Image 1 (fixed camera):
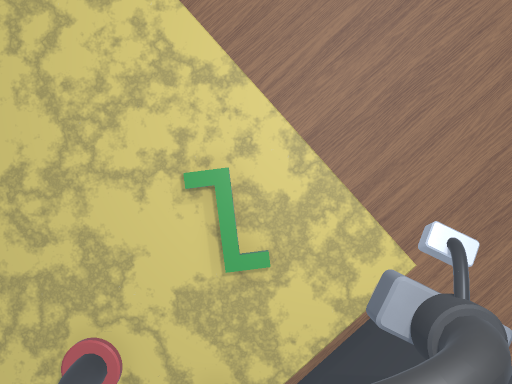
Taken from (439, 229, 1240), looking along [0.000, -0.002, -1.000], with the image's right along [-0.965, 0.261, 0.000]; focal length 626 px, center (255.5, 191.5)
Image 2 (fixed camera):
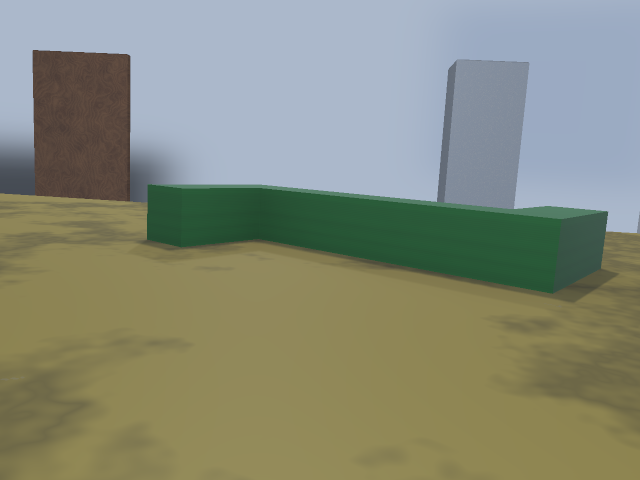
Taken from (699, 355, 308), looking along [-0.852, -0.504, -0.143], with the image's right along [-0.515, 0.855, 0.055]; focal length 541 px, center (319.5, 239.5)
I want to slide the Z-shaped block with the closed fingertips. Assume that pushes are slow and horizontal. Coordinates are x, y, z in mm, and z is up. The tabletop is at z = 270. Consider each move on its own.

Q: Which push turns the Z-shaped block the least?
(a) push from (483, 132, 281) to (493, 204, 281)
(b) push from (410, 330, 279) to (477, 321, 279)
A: (a)
